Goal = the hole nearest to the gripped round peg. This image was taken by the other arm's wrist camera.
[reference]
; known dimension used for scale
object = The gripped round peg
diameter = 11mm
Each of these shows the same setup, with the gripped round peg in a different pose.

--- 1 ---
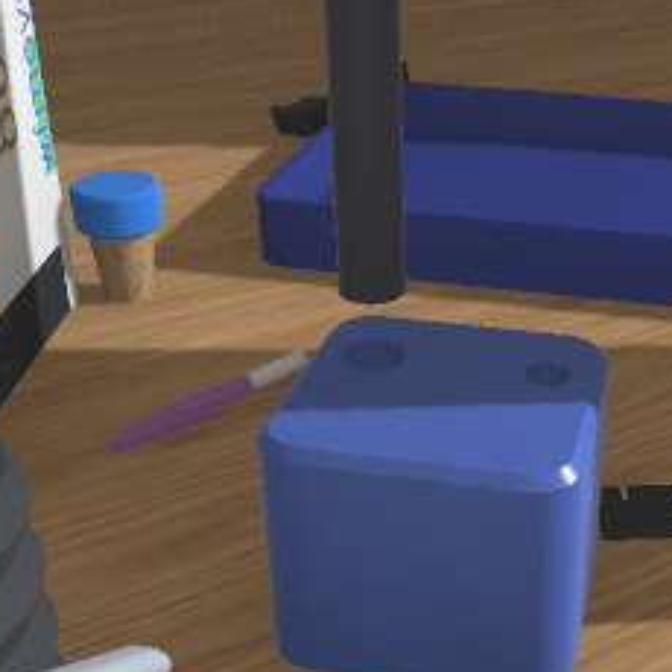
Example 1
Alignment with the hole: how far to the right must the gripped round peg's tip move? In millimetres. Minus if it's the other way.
-0.1

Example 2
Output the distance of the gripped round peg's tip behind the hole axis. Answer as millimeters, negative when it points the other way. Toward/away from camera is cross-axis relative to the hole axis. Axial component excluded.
0.0

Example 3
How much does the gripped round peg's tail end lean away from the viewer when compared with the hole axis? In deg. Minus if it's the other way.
0

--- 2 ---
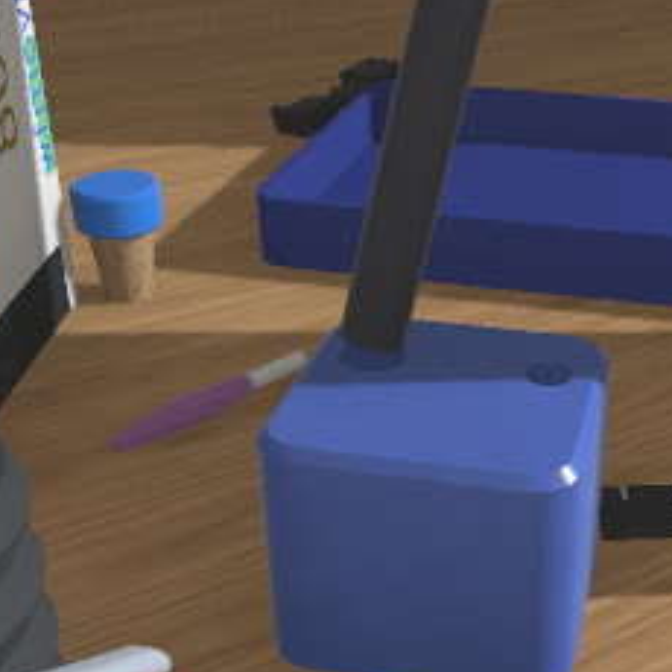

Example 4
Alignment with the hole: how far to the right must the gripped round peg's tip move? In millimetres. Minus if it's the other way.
0.2

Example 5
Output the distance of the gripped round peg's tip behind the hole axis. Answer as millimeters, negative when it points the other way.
0.1

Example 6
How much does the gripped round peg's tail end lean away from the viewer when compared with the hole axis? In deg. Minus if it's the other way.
4

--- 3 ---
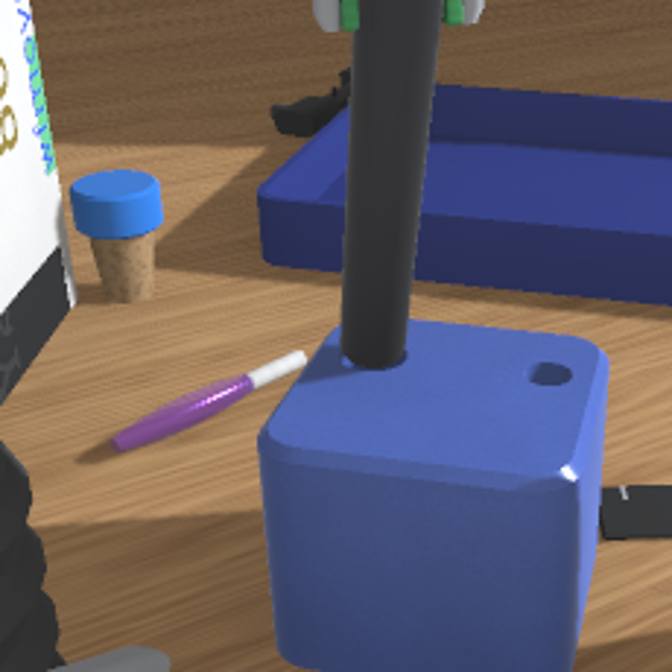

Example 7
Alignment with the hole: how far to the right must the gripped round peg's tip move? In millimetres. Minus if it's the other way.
0.1

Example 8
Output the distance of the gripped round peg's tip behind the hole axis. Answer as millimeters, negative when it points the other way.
0.0

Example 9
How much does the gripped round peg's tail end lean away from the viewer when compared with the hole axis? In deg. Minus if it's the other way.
-24
